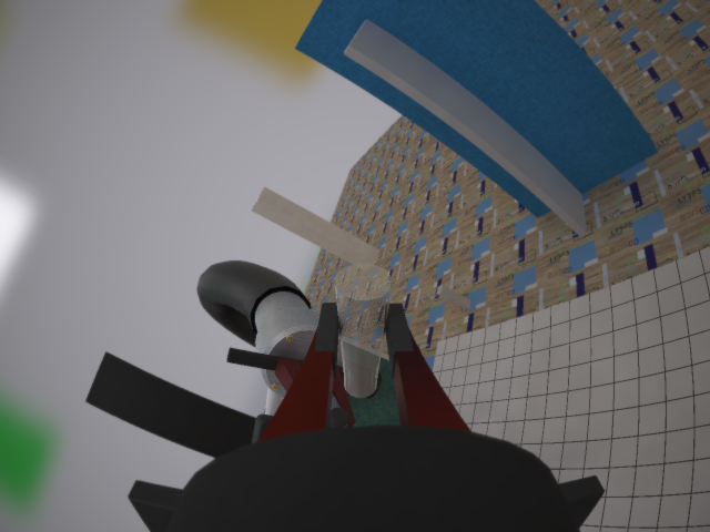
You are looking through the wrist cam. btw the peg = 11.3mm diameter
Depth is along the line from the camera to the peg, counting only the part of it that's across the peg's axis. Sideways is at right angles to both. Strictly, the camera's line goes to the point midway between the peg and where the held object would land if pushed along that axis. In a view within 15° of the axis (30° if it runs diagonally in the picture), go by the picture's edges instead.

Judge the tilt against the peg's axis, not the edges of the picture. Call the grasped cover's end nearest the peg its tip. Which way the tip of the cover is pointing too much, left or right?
It points too much to the right.

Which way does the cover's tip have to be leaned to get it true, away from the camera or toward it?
Toward

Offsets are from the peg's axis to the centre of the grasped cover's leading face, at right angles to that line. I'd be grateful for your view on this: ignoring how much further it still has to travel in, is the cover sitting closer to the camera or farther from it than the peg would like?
farther

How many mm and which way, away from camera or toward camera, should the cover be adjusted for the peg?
4.5 mm toward the camera.
